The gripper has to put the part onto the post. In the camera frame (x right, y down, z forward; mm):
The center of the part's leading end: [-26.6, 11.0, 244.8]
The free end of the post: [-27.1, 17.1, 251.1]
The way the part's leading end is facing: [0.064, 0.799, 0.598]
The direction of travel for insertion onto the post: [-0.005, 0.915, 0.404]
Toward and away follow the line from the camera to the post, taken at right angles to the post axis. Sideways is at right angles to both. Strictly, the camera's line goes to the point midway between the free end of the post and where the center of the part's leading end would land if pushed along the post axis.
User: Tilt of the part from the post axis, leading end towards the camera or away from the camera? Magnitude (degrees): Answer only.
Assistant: 12° away
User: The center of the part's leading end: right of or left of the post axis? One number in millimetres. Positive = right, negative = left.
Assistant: +0.1
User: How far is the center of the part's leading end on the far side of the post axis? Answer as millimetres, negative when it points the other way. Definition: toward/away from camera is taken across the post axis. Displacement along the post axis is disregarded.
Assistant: -3.3
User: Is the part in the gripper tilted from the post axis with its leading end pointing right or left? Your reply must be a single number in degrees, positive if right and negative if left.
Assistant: +5
